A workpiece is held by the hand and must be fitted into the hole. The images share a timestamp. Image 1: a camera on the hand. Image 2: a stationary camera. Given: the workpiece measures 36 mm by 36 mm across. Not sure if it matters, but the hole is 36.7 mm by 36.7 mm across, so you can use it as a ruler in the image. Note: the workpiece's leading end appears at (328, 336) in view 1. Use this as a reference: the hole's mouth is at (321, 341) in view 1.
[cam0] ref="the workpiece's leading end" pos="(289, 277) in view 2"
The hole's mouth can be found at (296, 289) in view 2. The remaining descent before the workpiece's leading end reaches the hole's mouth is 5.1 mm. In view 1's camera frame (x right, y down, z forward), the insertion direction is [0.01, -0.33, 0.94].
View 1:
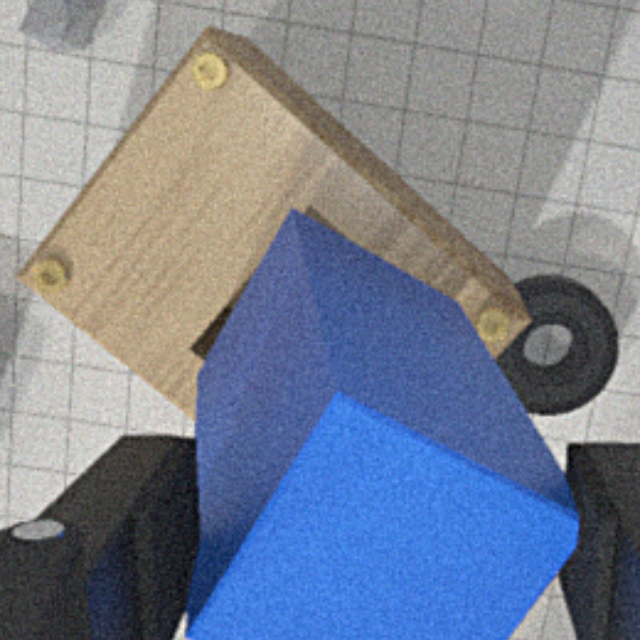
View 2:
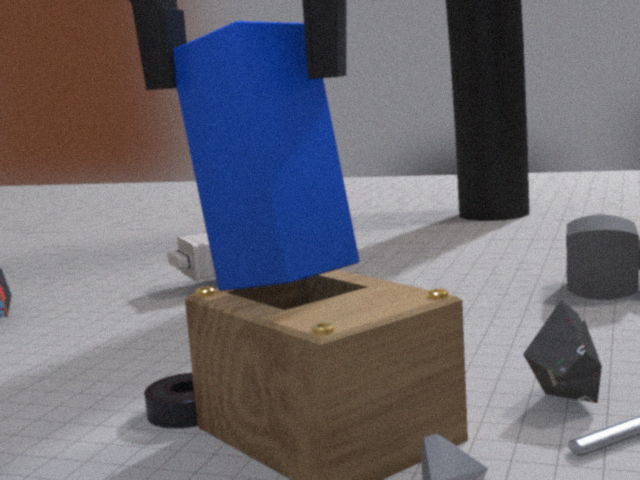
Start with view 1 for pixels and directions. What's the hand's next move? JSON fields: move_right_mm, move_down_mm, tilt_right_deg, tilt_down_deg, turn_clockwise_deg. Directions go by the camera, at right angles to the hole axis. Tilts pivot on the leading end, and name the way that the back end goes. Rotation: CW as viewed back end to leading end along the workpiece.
{"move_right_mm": -1.6, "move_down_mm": 2.0, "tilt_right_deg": -9, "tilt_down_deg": -8, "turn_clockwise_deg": 10}
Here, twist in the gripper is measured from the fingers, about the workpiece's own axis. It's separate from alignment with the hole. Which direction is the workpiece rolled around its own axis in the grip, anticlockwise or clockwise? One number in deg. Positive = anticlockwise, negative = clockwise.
-31
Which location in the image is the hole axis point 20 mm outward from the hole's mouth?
(313, 366)
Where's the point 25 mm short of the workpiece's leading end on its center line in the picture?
(341, 387)
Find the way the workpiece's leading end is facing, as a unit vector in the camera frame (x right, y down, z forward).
[-0.15, -0.45, 0.88]
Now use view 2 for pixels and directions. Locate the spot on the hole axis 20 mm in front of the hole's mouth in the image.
(292, 234)
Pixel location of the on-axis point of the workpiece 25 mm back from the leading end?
(275, 208)
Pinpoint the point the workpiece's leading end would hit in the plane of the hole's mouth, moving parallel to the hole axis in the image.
(290, 291)
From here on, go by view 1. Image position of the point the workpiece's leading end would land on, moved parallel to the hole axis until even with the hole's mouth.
(330, 331)
